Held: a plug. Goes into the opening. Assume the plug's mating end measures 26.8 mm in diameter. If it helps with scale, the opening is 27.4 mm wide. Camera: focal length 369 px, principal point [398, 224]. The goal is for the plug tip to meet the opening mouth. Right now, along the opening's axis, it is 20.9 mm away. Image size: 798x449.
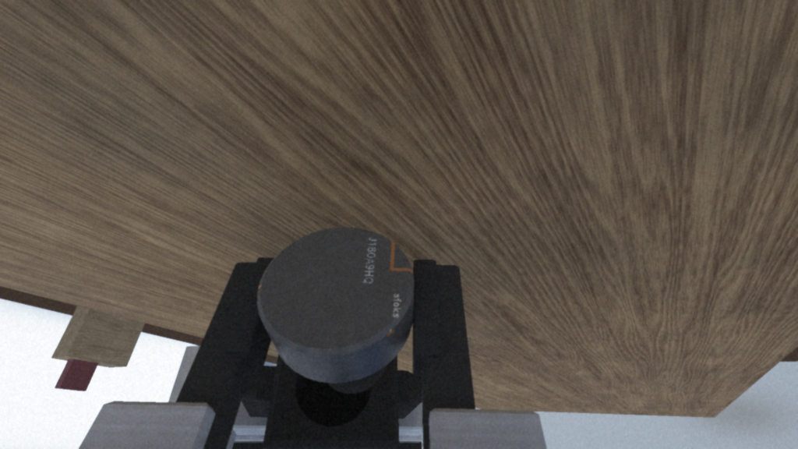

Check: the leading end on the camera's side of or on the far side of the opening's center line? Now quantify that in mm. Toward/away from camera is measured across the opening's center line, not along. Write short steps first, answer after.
Leading end at [353, 360], opening at [334, 383]
Gap along the axis ≈ 20.9 mm
Pushed straight in, it lands at [347, 378]
Its miss has a component of 8.6 px away from the camera
Scale that way ≈ 2.92 px/mm
Offset = 8.6 / 2.92 = 2.9 mm
Answer: 2.9 mm to the far side

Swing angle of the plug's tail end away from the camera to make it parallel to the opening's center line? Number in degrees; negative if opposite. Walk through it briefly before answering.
Leading end at [353, 360]
30 mm back along its center line: [342, 309]
If it were straight, that would be at [365, 323]
The difference has a component of 9.0 px away from the camera
At about 3.61 px/mm, that's 9.0 / 3.61 = 2.5 mm
Its tail end leans asin(2.5 / 30) = 5° that way, so its leading end points towards the camera
Answer: -5

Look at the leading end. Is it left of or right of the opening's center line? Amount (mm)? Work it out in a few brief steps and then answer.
Leading end at [353, 360], opening at [334, 383]
Gap along the axis ≈ 20.9 mm
Pushed straight in, it lands at [347, 378]
Its miss has a component of 11.3 px right
Scale that way ≈ 2.75 px/mm
Offset = 11.3 / 2.75 = 4.1 mm
Answer: 4.1 mm right

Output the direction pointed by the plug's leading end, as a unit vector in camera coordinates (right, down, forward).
[0.01, 0.71, 0.70]

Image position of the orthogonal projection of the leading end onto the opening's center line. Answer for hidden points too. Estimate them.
[338, 366]
